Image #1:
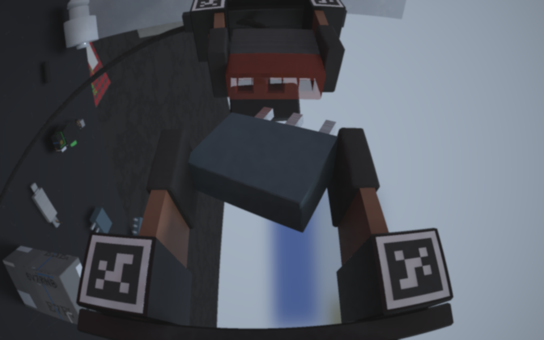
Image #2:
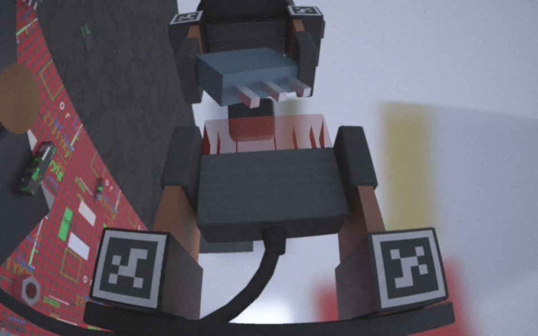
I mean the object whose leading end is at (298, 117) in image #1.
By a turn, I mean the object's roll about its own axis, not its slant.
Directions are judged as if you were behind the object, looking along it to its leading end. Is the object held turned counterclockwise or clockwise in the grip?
counterclockwise
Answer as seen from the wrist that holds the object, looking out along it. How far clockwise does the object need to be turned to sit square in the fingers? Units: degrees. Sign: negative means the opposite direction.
9
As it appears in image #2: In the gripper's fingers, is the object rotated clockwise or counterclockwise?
clockwise
